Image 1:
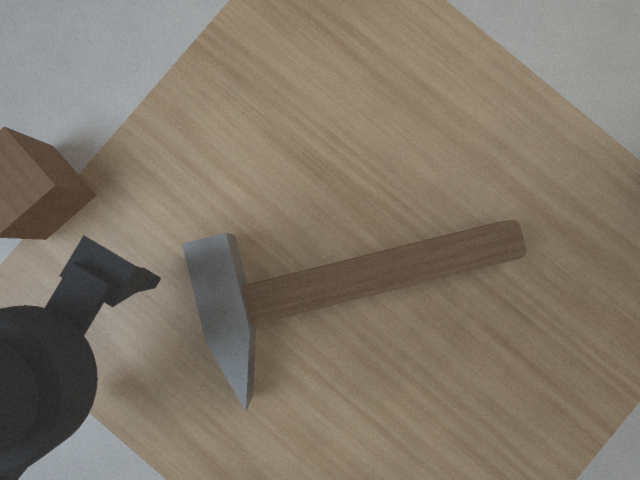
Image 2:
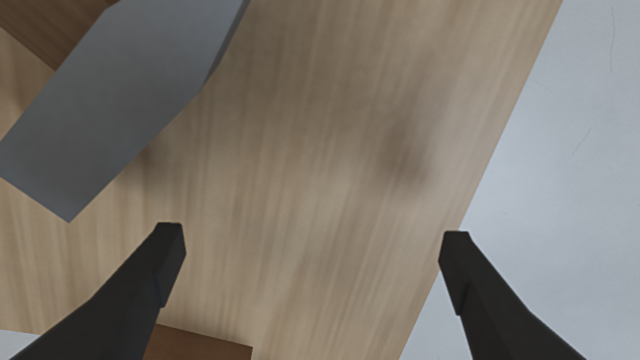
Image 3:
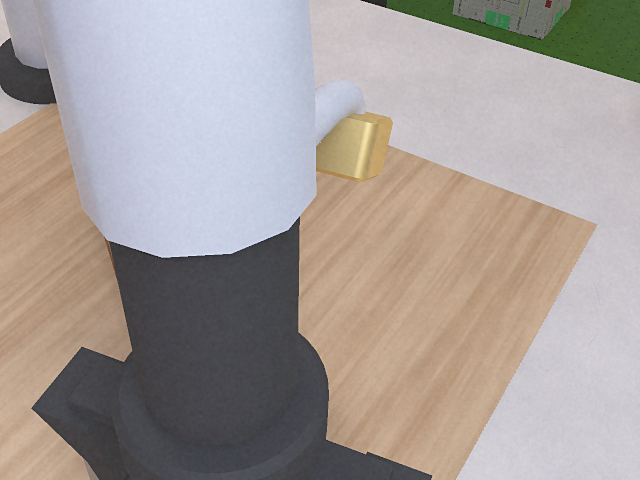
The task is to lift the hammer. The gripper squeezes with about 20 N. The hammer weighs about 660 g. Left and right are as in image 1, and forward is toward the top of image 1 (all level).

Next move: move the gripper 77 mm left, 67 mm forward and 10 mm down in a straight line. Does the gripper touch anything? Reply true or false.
true
